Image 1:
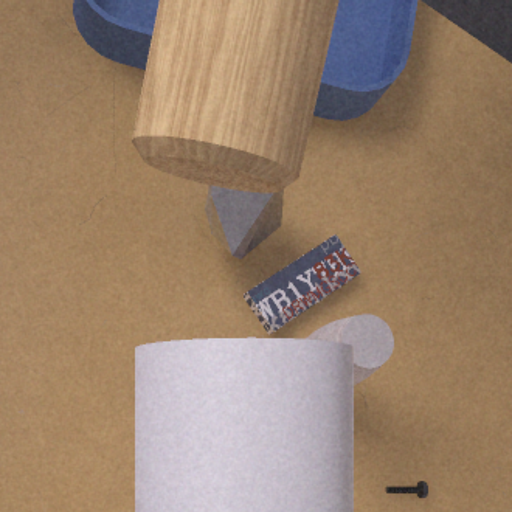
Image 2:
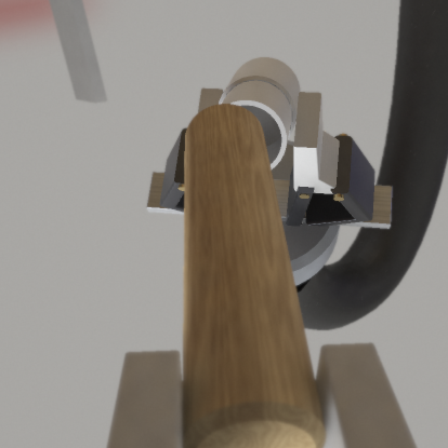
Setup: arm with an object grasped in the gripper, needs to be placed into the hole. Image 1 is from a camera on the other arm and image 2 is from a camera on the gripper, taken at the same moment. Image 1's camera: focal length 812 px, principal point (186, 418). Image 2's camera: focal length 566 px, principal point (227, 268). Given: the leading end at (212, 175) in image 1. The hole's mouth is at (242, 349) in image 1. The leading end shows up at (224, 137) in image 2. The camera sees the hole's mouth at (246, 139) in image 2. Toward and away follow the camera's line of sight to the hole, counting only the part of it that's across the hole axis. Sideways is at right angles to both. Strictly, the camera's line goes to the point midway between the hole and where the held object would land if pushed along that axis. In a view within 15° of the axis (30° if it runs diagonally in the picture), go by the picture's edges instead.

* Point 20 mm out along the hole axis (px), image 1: (242, 190)
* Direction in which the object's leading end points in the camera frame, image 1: [-0.21, 0.97, 0.14]
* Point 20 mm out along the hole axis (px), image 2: (238, 162)
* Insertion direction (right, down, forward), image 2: [0.16, -0.54, 0.83]
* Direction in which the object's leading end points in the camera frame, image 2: [-0.05, -0.66, 0.75]
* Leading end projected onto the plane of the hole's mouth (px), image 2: (236, 112)
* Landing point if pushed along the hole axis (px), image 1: (212, 355)
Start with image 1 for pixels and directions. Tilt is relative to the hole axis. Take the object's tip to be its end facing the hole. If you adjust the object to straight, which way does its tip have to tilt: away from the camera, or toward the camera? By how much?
Toward the camera, 8 degrees
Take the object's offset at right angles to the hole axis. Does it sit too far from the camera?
Yes.
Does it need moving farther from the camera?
No.
